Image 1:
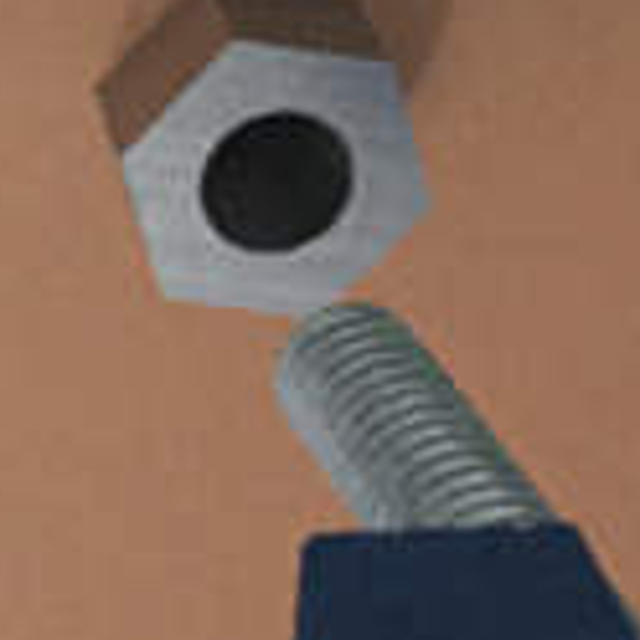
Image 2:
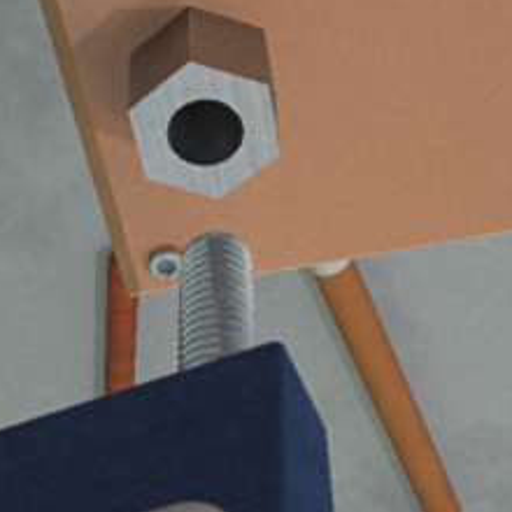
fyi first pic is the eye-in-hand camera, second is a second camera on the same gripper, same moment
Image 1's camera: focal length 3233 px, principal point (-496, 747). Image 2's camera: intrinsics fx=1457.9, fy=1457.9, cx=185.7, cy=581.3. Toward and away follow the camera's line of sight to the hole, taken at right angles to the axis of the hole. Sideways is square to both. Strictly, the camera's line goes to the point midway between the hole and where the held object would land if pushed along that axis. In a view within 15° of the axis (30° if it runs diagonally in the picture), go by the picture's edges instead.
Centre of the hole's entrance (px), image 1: (276, 183)
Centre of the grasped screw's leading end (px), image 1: (342, 364)
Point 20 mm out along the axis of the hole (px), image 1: (362, 375)
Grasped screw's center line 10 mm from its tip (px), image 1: (426, 479)
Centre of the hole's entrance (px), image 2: (205, 133)
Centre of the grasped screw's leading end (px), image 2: (217, 261)
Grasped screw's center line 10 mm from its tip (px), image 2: (215, 330)
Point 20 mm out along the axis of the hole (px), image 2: (210, 277)
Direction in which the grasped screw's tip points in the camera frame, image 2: [0.03, -0.69, 0.73]
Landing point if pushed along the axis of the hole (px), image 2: (212, 134)
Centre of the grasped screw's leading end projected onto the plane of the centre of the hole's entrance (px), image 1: (268, 194)
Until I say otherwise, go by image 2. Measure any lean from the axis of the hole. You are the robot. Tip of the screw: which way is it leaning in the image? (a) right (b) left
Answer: a
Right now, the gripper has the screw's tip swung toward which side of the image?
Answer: Right
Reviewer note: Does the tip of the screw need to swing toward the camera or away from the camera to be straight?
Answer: The tip needs to swing 7° toward the camera.
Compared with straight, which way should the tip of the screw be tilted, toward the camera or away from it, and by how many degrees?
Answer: Toward the camera, 7°
